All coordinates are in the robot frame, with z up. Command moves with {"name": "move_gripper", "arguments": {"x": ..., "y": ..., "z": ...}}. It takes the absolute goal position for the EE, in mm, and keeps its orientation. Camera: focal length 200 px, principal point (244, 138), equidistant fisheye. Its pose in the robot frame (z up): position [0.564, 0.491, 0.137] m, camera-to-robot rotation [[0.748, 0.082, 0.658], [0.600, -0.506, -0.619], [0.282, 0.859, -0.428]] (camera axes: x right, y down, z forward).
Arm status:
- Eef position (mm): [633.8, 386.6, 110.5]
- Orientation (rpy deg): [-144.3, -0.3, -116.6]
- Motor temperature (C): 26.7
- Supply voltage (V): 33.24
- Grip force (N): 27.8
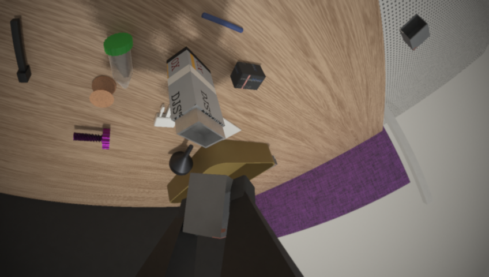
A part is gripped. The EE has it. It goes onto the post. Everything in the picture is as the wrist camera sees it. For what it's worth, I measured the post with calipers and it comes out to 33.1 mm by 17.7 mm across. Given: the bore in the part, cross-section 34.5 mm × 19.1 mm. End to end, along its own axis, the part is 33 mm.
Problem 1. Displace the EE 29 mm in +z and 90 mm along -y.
{"name": "move_gripper", "arguments": {"x": 633.8, "y": 296.6, "z": 139.5}}
